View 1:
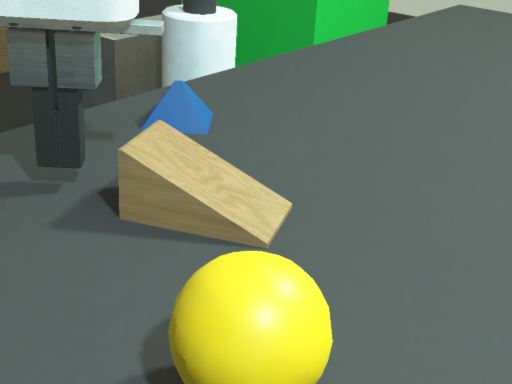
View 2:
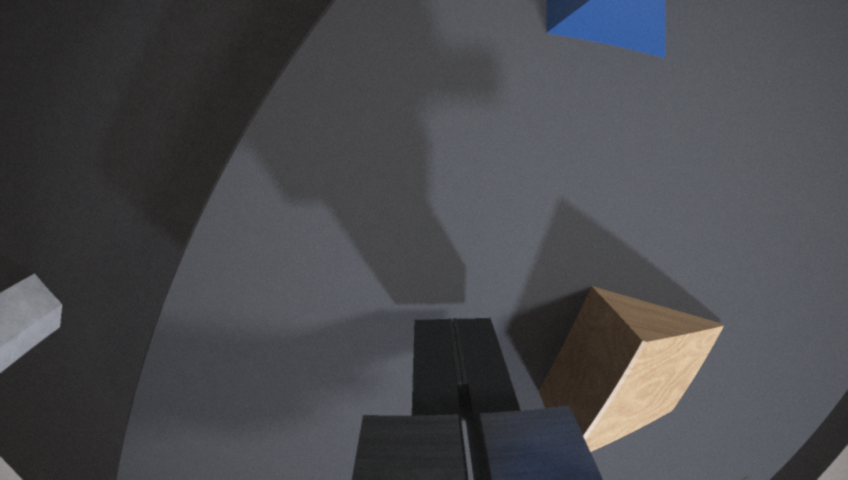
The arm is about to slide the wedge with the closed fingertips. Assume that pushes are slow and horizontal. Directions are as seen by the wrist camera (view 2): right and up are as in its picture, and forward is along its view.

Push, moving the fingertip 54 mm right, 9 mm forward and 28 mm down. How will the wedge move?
It slides, and turns counterclockwise by about 15° (seen from above).

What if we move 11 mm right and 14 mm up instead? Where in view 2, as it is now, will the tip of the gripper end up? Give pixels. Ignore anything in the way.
[482, 295]
